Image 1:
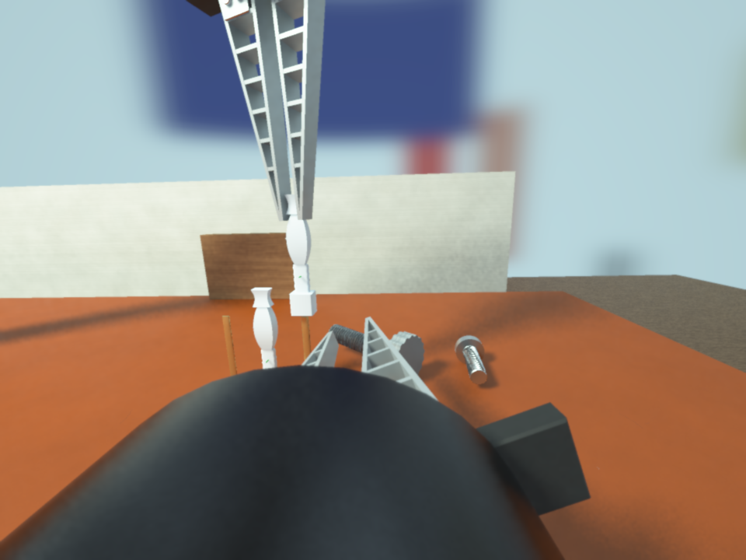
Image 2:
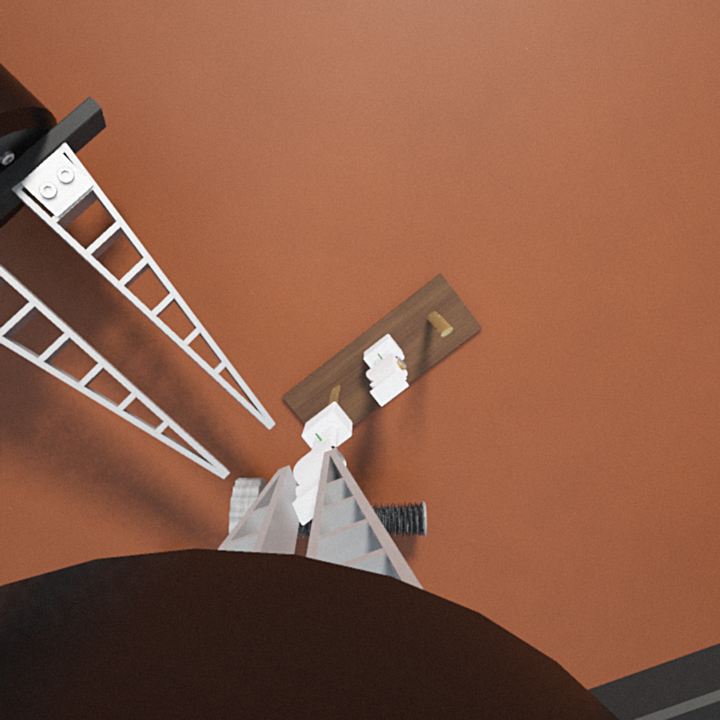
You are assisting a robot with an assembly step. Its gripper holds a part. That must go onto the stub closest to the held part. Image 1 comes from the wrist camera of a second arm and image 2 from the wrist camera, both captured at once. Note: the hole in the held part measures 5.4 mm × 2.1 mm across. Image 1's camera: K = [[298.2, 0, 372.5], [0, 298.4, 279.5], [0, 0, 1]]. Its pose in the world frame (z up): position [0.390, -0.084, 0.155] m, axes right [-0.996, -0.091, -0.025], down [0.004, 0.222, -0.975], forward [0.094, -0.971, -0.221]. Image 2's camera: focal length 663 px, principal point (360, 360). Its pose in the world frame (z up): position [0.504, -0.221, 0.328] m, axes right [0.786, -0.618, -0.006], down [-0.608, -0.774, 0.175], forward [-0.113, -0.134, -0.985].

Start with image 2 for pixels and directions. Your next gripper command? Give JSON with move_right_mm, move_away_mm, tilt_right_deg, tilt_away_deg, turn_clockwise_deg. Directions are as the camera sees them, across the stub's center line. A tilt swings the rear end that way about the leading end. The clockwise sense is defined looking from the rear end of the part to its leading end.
{"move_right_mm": 0.0, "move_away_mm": 0.0, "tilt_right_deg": 0, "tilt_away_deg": 0, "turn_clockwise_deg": 0}
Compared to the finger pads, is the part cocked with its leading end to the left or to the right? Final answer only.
right
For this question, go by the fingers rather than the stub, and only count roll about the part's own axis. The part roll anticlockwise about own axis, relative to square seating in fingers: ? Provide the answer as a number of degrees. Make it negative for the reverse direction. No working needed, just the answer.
+17
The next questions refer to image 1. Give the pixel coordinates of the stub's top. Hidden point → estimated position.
(304, 316)
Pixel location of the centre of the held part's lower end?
(304, 313)
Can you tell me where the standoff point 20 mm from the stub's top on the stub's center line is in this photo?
(302, 287)
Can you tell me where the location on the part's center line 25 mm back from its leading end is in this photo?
(301, 276)
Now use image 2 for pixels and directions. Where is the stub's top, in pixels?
(329, 421)
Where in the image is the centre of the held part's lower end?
(329, 423)
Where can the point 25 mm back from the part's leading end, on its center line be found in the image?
(324, 444)
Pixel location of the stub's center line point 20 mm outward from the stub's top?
(326, 437)
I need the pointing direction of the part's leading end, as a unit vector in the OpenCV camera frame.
[0.01, -0.18, 0.98]
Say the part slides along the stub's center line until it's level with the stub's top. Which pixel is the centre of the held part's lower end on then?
(329, 422)
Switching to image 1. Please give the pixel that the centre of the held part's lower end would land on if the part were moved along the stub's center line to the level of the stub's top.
(304, 316)
